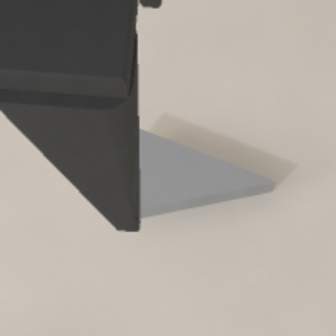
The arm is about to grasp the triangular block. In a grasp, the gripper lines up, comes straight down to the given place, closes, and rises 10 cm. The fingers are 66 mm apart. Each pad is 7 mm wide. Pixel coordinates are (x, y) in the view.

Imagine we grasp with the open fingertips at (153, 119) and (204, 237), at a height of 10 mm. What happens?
It slips out of the fingers as they lift.
